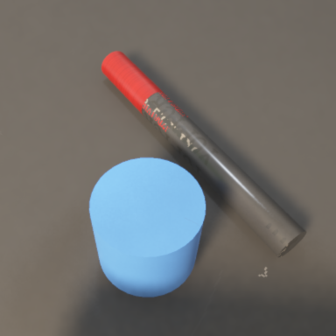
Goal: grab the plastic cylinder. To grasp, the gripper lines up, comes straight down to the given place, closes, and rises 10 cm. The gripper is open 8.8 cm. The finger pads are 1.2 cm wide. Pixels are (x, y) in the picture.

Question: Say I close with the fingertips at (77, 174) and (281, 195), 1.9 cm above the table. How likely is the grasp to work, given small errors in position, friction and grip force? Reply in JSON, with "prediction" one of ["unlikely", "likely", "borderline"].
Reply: {"prediction": "unlikely"}
